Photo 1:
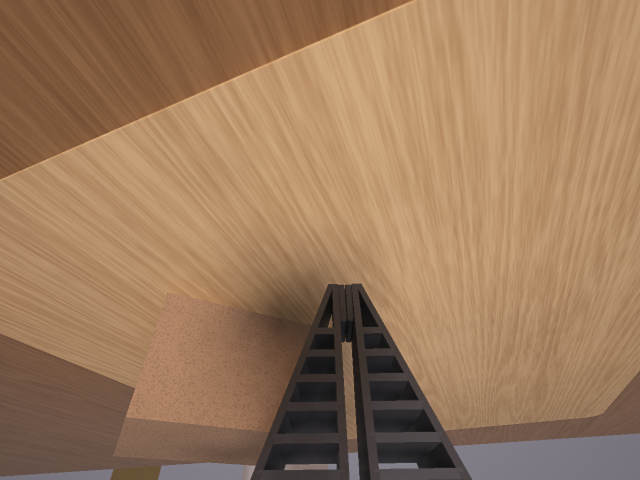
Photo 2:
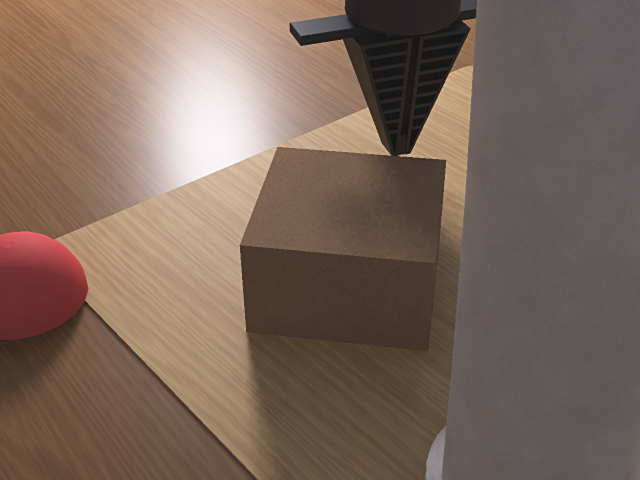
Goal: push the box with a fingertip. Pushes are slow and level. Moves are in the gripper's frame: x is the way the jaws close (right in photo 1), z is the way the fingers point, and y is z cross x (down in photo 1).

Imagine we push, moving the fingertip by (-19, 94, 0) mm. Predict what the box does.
It slides, and turns clockwise by about 30° (seen from above).

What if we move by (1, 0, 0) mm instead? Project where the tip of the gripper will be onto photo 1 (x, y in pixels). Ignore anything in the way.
(345, 296)
